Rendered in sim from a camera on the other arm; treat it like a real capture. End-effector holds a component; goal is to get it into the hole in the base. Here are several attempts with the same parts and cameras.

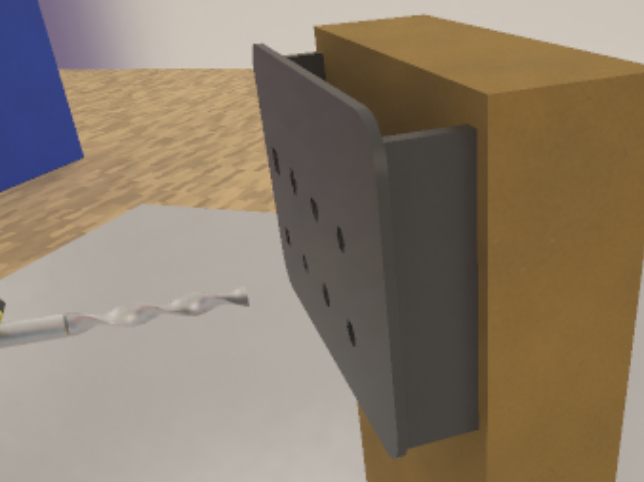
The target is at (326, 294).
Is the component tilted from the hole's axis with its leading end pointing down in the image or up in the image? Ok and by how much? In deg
2 degrees down
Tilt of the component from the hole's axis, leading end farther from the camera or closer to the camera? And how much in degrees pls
2 degrees farther
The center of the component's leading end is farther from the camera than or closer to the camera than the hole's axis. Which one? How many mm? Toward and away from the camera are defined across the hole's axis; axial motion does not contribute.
6.1 mm farther
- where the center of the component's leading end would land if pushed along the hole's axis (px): (317, 281)
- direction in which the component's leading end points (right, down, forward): [0.93, -0.20, 0.31]

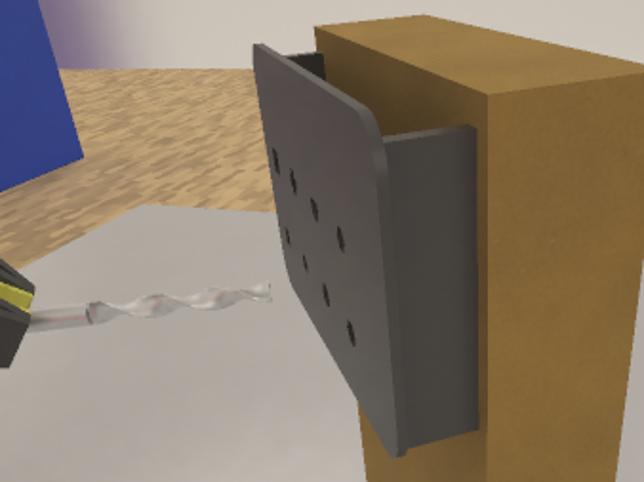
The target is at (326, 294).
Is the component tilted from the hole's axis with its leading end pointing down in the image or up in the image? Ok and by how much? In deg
4 degrees down
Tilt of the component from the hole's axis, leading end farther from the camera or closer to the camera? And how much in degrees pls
11 degrees closer
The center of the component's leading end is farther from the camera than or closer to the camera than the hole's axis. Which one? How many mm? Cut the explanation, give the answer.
1.2 mm closer
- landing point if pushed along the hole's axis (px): (324, 280)
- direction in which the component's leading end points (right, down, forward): [0.99, -0.14, 0.09]

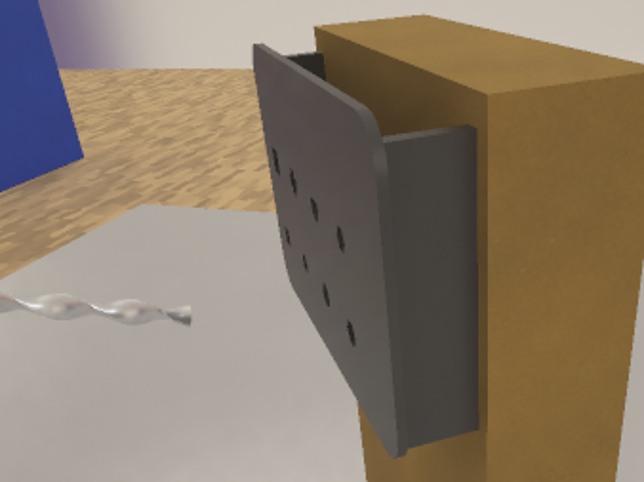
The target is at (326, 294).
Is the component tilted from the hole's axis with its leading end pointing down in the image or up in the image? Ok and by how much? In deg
16 degrees down
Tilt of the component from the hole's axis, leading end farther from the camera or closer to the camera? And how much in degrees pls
9 degrees farther
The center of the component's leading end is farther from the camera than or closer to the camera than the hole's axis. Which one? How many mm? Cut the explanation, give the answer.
3.0 mm closer
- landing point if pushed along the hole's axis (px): (327, 288)
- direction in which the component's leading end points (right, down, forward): [0.90, 0.03, 0.43]

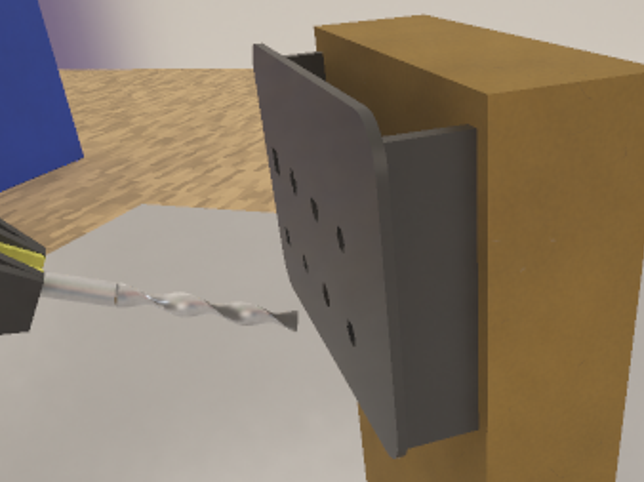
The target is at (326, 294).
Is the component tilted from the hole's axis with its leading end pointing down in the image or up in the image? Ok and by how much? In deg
20 degrees down
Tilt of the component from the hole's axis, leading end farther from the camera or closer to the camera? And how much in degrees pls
5 degrees farther
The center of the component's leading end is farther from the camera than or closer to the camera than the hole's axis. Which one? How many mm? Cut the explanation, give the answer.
1.8 mm farther
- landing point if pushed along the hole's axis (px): (328, 314)
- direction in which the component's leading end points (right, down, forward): [0.92, 0.11, 0.37]

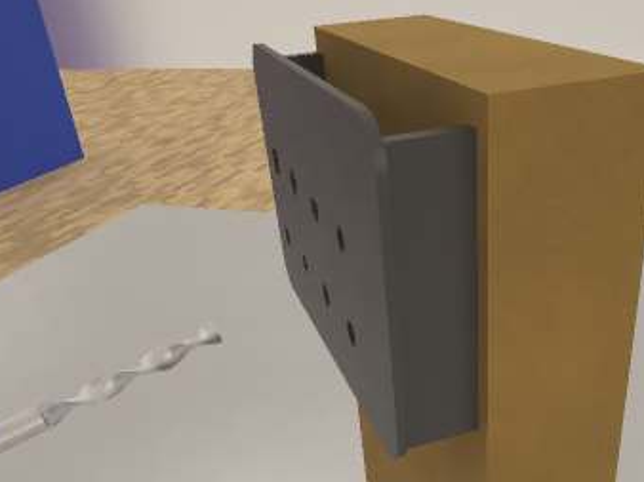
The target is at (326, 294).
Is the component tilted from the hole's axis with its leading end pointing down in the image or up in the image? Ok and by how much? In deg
14 degrees up
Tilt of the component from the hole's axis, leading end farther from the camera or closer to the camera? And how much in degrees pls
10 degrees farther
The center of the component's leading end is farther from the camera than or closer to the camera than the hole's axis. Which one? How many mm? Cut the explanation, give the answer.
0.1 mm farther
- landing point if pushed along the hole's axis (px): (328, 308)
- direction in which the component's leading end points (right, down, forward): [0.80, -0.47, 0.37]

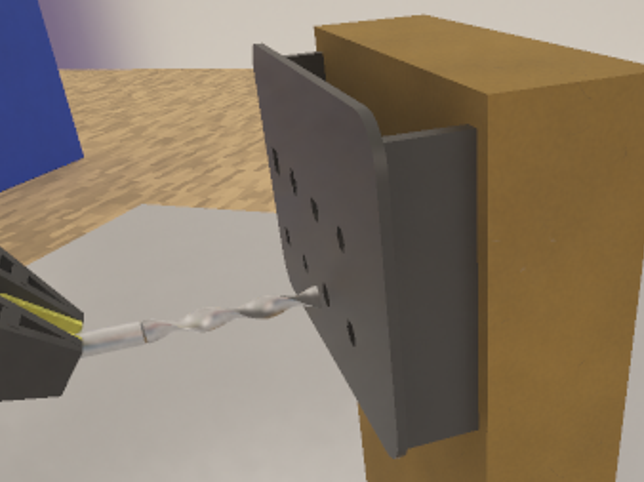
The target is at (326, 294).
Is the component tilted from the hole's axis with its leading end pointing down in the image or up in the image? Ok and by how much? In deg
0 degrees
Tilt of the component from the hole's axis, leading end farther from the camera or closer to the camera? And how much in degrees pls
0 degrees
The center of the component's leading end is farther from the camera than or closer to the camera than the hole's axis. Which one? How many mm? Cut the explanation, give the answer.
0.0 mm
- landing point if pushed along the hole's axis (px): (326, 294)
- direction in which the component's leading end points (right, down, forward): [0.94, -0.23, 0.26]

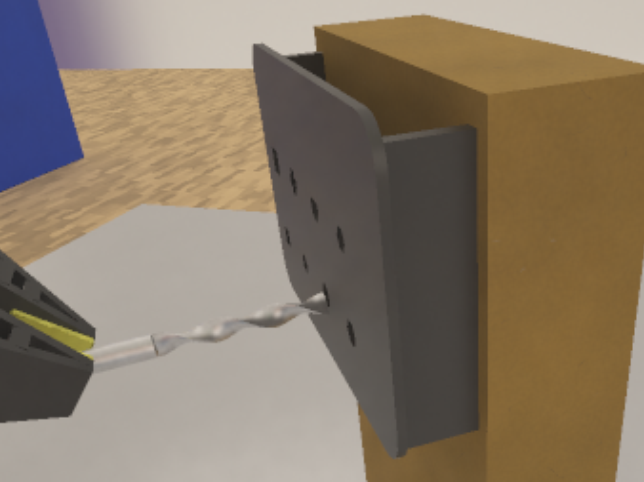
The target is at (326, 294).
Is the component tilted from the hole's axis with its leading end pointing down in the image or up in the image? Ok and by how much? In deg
2 degrees up
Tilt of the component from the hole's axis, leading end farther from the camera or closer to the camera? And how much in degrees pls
3 degrees farther
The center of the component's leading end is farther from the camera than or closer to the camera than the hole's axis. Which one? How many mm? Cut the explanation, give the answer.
0.8 mm farther
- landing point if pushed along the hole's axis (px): (326, 302)
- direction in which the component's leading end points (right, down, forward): [0.91, -0.28, 0.31]

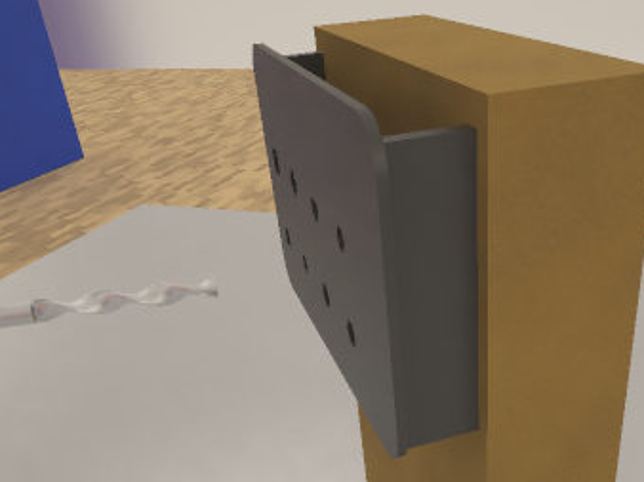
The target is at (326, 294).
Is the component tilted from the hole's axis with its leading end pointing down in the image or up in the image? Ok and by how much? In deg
4 degrees down
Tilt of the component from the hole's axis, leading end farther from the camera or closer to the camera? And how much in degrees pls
3 degrees closer
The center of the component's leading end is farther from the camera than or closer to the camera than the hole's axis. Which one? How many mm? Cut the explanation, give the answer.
6.7 mm farther
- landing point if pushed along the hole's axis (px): (314, 268)
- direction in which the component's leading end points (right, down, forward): [0.96, -0.17, 0.22]
